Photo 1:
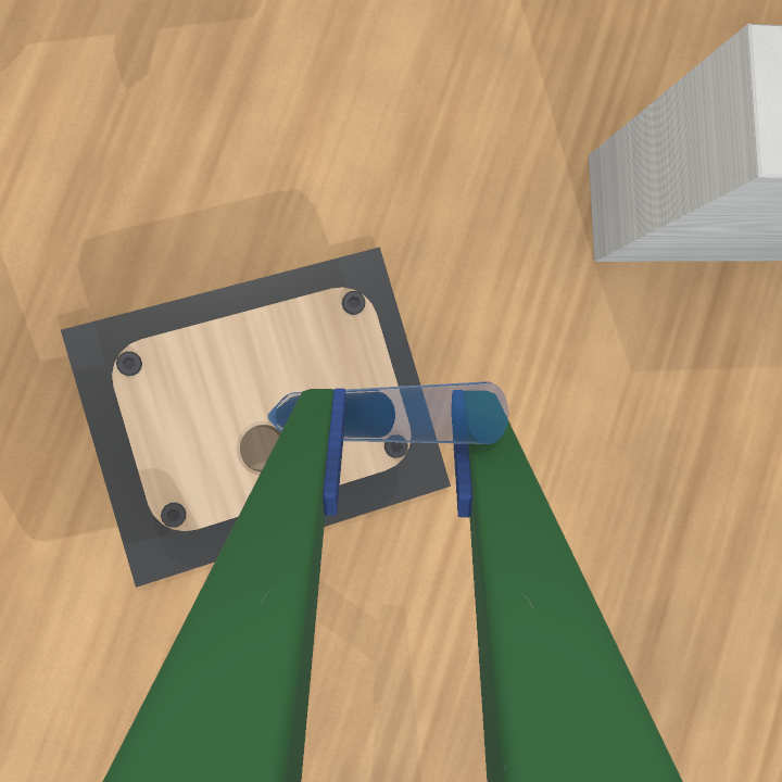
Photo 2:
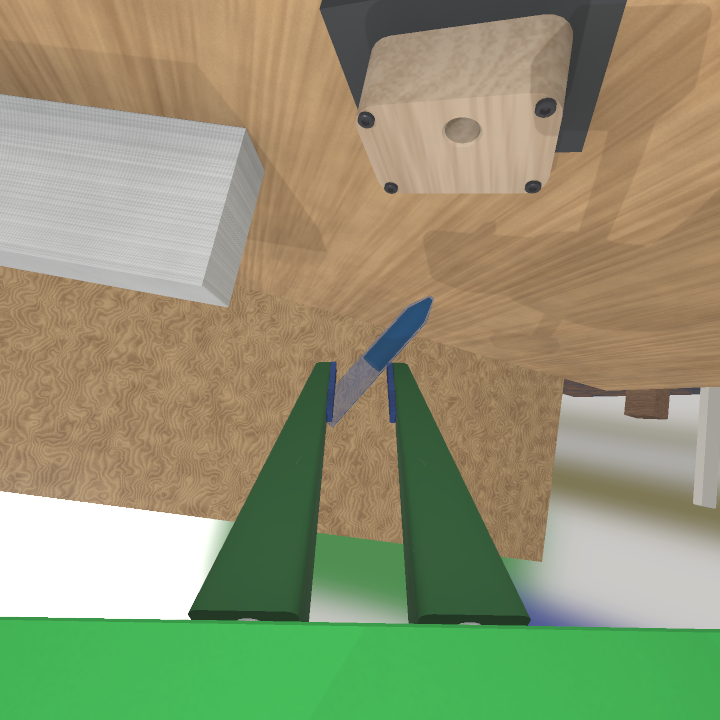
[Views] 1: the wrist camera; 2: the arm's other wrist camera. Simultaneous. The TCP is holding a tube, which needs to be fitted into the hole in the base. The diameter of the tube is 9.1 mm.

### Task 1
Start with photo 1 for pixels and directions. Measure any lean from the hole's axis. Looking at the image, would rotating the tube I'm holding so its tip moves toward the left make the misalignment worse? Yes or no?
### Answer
Yes
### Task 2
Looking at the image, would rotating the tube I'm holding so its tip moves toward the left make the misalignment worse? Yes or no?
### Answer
Yes
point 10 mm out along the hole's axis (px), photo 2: (457, 157)
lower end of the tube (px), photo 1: (272, 416)
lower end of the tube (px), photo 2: (431, 297)
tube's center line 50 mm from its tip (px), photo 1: (452, 413)
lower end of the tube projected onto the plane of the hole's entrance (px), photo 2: (459, 145)
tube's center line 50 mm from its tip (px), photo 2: (337, 402)
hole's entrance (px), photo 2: (462, 132)
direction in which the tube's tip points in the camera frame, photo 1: [-0.65, 0.03, 0.76]
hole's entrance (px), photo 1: (264, 448)
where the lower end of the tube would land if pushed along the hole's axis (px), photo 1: (262, 424)
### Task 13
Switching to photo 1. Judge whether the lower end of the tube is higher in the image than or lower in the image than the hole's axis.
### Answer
higher
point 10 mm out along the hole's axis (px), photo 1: (265, 448)
